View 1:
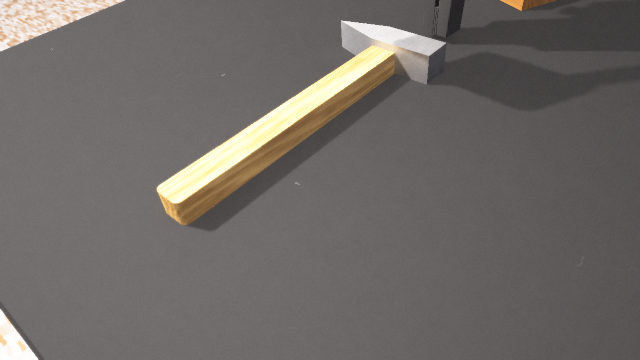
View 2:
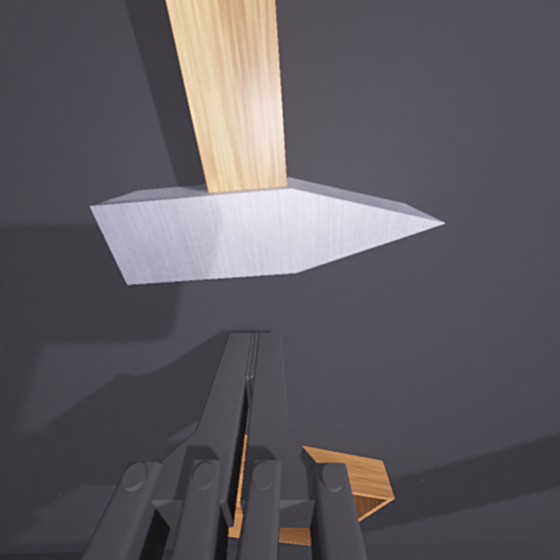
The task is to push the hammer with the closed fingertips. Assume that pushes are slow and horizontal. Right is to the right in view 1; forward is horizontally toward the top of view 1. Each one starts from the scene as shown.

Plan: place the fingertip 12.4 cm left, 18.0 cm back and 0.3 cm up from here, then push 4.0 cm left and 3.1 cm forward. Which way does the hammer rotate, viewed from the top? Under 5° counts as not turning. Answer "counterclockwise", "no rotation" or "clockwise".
clockwise

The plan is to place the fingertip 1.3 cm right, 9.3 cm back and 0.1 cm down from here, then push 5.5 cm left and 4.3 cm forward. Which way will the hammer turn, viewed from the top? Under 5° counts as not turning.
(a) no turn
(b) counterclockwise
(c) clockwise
a

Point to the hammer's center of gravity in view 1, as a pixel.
(384, 58)

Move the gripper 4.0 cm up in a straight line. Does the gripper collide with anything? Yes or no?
No

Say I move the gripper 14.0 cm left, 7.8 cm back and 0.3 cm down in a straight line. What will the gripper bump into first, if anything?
The hammer

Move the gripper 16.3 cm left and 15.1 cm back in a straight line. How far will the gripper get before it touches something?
About 3.4 cm

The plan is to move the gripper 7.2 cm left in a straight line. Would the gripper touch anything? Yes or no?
Yes

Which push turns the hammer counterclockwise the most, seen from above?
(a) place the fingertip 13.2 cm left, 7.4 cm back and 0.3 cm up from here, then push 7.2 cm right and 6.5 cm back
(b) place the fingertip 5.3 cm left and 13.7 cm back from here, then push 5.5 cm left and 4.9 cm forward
(a)

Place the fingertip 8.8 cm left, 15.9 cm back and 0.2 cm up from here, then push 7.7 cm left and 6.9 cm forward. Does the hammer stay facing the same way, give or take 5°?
No.

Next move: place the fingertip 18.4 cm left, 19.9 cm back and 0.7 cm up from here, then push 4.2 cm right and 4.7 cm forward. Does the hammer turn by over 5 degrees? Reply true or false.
false
